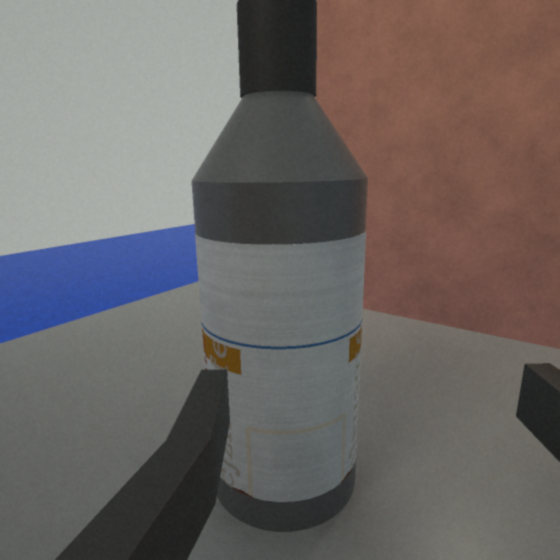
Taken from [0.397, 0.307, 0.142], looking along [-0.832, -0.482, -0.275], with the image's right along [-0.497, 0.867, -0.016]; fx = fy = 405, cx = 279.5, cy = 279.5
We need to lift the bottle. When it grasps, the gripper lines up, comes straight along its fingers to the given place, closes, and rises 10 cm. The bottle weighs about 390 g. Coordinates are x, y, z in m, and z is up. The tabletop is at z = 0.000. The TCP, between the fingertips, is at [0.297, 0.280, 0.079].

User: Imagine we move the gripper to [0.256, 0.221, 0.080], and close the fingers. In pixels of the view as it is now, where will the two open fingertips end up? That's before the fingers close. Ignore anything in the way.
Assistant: [176, 314] and [365, 311]

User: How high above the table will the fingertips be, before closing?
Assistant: 0.080 m

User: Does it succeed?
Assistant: Yes.

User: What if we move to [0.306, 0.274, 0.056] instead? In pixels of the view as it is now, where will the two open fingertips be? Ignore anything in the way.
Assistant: [196, 479] and [484, 473]

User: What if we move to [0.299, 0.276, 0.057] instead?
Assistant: [218, 463] and [493, 458]

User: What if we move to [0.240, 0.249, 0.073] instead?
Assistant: [251, 327] and [439, 323]

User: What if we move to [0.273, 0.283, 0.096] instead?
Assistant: [279, 316] and [540, 311]
